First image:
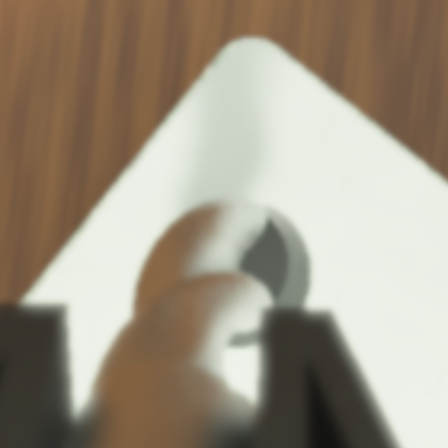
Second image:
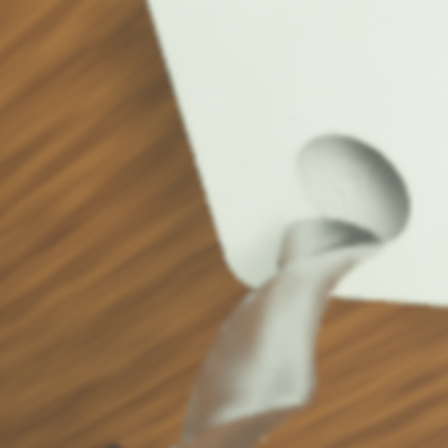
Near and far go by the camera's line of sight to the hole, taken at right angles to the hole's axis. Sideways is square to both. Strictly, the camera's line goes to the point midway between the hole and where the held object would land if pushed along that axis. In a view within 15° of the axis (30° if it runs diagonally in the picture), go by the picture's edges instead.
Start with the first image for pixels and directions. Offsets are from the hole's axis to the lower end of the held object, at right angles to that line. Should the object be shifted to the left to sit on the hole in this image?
No

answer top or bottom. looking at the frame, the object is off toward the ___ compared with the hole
top

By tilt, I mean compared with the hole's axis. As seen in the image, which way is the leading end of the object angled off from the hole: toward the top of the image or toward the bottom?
top

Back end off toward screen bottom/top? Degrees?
Toward screen bottom, 11°

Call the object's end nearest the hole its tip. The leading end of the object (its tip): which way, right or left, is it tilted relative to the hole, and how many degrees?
Right, 6°

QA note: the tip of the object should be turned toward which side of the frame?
Left
